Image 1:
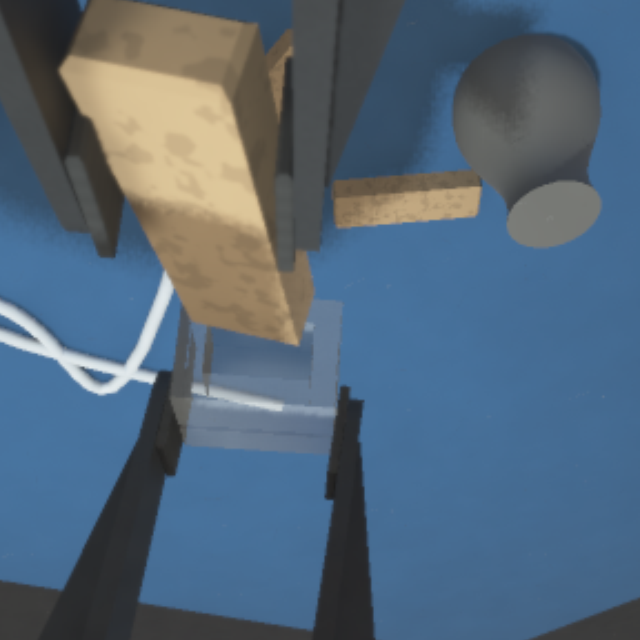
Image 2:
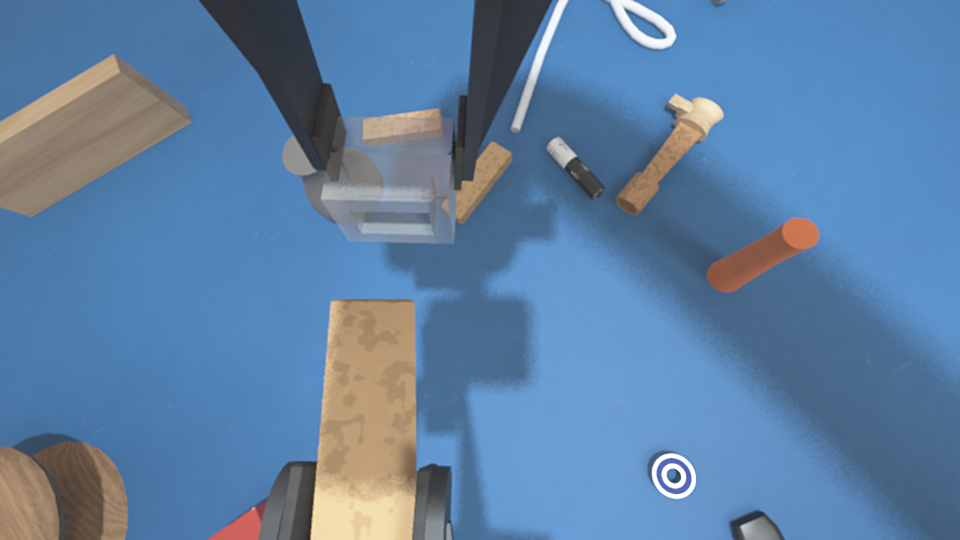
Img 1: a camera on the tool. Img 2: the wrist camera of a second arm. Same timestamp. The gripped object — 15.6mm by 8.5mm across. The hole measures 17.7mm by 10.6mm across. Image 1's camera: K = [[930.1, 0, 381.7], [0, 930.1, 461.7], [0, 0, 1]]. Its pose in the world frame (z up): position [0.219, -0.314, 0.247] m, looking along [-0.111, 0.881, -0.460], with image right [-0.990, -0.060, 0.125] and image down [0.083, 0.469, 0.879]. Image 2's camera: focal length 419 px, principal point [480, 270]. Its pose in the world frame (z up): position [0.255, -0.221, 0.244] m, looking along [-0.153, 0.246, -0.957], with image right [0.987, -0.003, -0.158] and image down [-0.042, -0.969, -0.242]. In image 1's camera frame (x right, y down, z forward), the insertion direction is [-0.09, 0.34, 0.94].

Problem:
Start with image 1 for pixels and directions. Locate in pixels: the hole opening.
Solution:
[258, 347]
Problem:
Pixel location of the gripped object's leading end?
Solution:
[254, 309]
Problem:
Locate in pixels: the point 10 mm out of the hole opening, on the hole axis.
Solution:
[256, 318]
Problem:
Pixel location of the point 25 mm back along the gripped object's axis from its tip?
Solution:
[221, 217]
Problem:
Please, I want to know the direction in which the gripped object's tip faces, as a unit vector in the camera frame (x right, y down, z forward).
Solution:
[0.03, 0.27, 0.96]
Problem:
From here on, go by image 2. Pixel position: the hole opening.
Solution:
[393, 223]
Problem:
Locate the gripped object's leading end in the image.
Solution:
[374, 305]
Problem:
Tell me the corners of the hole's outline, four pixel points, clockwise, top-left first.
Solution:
[348, 211], [428, 213], [433, 235], [361, 233]
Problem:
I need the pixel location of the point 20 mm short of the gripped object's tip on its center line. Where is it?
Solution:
[370, 407]
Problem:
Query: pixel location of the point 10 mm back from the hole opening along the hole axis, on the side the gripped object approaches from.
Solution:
[388, 263]
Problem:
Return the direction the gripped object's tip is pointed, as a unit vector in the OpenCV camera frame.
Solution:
[-0.08, -0.89, 0.44]
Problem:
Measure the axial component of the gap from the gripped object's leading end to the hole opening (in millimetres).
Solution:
21
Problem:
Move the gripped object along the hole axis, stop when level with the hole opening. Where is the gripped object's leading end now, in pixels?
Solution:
[386, 213]
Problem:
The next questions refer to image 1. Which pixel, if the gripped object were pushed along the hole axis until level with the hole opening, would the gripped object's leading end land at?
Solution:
[260, 373]
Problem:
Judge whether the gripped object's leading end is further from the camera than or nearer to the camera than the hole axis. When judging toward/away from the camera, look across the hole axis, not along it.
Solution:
nearer
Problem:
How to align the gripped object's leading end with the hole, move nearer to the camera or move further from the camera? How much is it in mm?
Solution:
5 mm further
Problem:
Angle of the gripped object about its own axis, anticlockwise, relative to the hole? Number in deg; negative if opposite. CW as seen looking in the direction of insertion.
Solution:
-12
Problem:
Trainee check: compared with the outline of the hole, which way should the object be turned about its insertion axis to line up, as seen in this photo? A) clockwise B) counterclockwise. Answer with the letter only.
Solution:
B
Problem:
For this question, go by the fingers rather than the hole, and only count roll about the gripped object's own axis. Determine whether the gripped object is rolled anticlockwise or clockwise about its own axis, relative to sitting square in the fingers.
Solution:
clockwise
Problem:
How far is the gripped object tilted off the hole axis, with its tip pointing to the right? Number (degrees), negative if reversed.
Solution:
7
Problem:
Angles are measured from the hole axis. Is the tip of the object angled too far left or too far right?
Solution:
Too far right
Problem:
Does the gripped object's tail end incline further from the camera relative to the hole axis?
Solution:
no
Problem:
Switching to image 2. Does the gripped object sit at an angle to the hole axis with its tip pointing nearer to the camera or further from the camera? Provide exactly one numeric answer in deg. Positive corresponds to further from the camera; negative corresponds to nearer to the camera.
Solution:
6
